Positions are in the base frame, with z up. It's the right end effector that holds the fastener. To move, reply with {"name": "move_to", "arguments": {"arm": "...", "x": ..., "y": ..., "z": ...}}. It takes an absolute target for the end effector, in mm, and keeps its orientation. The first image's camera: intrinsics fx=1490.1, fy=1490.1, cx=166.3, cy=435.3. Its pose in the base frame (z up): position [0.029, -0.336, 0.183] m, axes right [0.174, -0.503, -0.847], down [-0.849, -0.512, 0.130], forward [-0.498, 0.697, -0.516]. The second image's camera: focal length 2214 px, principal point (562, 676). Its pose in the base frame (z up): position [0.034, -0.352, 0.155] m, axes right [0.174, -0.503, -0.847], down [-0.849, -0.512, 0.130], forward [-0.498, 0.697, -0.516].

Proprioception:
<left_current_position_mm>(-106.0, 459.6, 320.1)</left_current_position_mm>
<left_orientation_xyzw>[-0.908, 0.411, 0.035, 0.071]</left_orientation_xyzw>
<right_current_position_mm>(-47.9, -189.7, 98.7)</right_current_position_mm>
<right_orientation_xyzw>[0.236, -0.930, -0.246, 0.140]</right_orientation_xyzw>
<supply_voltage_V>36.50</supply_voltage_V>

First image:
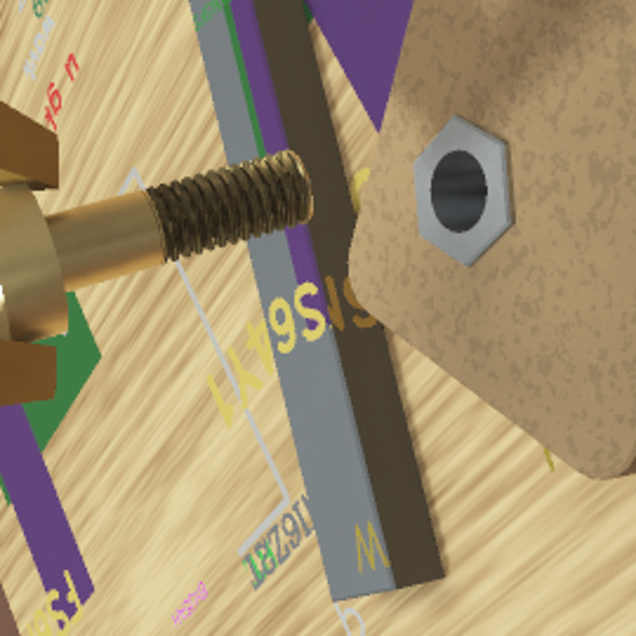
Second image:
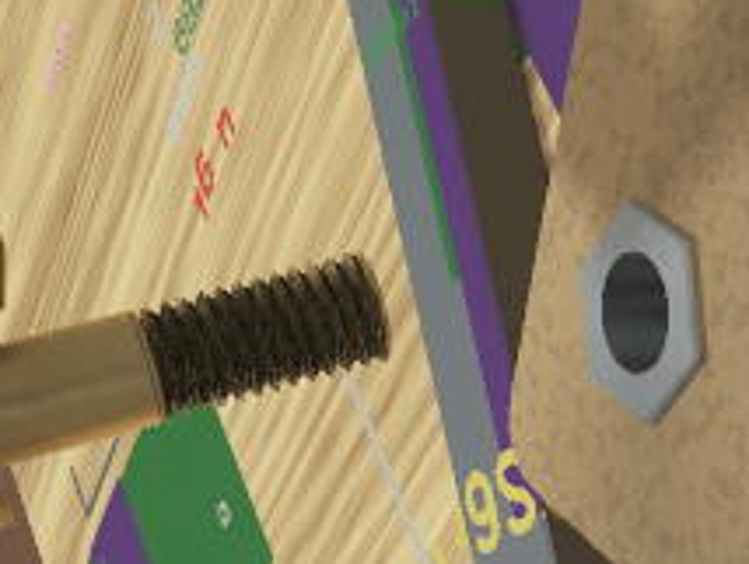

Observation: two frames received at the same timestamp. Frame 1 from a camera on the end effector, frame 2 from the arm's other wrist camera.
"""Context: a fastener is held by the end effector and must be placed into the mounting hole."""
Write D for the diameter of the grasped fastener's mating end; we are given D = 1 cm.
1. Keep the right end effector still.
{"name": "move_to", "arguments": {"arm": "right", "x": -47.9, "y": -189.7, "z": 98.7}}
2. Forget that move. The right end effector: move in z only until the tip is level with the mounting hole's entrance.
{"name": "move_to", "arguments": {"arm": "right", "x": -47.9, "y": -189.7, "z": 73.6}}
